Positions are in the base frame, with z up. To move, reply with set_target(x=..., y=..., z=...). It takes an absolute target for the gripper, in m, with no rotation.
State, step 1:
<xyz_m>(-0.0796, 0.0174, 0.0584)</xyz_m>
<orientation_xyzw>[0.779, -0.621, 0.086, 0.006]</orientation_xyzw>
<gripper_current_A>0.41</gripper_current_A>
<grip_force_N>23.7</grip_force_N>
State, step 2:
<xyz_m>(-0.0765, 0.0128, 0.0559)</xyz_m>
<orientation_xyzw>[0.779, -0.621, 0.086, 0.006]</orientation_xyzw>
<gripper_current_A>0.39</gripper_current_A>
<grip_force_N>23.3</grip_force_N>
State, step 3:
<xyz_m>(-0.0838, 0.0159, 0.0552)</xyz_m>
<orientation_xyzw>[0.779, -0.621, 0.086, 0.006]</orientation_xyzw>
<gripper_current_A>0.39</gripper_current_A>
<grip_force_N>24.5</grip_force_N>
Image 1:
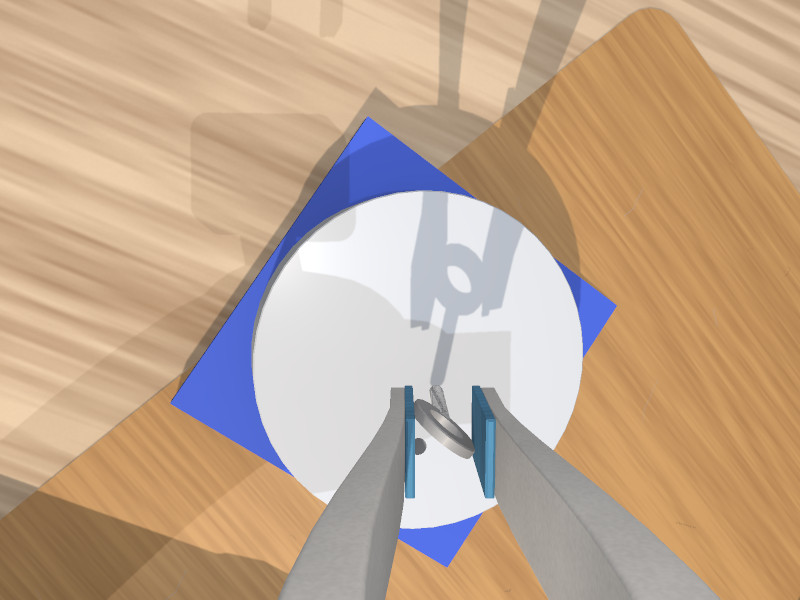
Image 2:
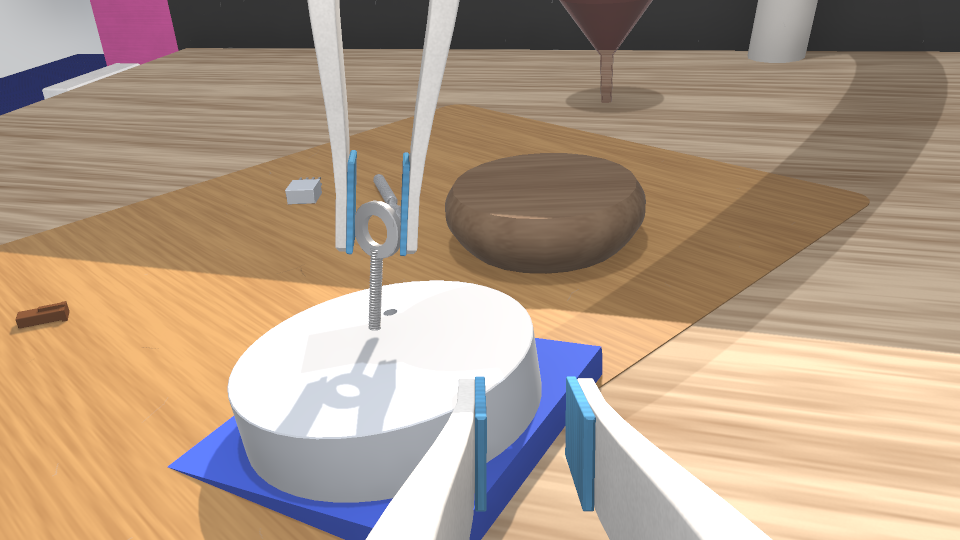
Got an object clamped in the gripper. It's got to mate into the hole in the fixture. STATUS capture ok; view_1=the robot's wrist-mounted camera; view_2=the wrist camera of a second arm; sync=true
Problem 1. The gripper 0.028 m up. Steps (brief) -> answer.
Now at (-0.0838, 0.0159, 0.0552)
Move by (0.0000, 0.0000, 0.0280)
x: -0.0838 + 0.0000 = -0.0838
y: 0.0159 + 0.0000 = 0.0159
z: 0.0552 + 0.0280 = 0.0832
=> set_target(x=-0.0838, y=0.0159, z=0.0832)
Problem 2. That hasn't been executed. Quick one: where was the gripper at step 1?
(-0.0796, 0.0174, 0.0584)
